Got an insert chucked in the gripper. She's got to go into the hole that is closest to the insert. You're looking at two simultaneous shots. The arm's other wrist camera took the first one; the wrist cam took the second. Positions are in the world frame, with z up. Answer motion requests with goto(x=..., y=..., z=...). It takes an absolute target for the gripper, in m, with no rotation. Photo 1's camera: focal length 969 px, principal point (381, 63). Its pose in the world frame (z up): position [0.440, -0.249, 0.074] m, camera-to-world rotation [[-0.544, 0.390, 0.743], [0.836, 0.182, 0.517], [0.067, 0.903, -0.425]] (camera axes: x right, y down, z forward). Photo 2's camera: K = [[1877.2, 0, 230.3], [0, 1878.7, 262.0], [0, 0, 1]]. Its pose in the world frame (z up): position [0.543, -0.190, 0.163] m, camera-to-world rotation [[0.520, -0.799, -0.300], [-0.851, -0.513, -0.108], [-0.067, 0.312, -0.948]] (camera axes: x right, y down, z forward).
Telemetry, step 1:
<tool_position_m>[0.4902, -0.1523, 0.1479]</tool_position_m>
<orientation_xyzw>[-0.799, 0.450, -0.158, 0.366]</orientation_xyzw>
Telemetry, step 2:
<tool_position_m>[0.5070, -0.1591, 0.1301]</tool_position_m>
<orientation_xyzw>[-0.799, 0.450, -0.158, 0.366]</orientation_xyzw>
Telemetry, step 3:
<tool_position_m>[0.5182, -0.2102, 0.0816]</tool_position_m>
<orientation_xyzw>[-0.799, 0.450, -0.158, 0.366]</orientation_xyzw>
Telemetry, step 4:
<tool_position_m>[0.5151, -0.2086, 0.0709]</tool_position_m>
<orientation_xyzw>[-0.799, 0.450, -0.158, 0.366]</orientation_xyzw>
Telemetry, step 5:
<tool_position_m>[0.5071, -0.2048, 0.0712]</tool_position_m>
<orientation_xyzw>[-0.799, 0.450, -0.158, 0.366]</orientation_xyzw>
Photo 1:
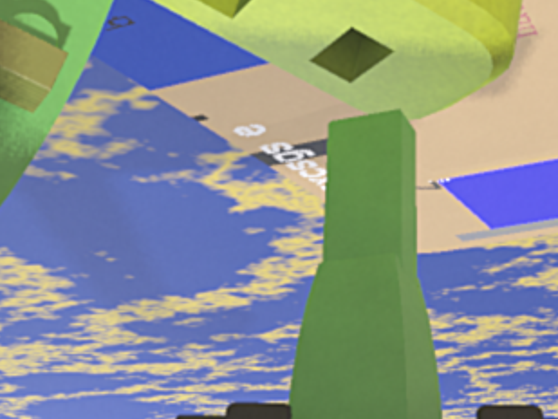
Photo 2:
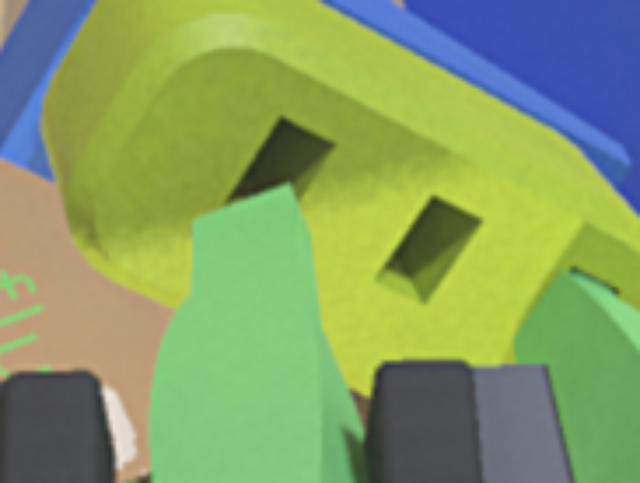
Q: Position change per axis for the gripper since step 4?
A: [-0.0080, 0.0038, 0.0003]
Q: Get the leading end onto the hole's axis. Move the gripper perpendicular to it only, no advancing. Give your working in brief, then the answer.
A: Now at [0.5071, -0.2048, 0.0712]
Move by [0.0019, -0.0028, -0.0009]
x: 0.5071 + 0.0019 = 0.5090
y: -0.2048 - 0.0028 = -0.2076
z: 0.0712 - 0.0009 = 0.0703
Final answer: goto(x=0.5090, y=-0.2076, z=0.0703)
